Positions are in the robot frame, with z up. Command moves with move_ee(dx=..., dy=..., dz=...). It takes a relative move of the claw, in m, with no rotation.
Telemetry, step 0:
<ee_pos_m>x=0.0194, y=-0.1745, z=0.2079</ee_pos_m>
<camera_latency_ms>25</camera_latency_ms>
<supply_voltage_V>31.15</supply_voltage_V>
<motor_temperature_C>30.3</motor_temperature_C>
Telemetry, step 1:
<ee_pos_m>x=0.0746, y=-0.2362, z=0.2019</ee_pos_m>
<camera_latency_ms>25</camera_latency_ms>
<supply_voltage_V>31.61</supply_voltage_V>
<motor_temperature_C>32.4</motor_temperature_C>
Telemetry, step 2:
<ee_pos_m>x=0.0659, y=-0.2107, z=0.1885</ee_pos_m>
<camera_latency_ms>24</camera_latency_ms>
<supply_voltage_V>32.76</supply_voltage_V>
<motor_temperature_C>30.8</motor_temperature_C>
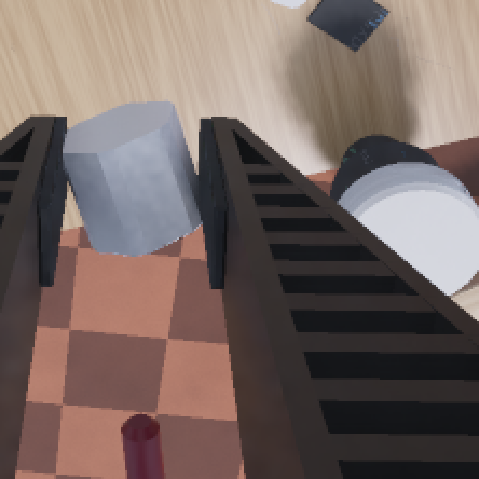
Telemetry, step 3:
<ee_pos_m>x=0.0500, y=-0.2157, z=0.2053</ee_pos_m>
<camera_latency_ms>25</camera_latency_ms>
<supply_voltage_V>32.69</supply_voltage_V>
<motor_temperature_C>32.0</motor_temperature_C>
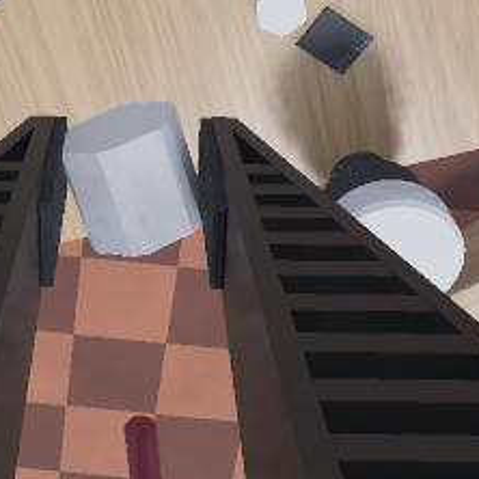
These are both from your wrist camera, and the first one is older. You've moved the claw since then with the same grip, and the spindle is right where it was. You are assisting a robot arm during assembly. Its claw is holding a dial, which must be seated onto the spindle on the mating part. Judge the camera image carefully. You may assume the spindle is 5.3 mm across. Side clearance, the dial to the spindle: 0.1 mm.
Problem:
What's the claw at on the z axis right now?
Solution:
0.2053

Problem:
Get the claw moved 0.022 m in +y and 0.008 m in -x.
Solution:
move_ee(dx=-0.0080, dy=0.0220, dz=0.0000)

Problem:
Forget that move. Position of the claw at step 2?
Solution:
x=0.0659, y=-0.2107, z=0.1885
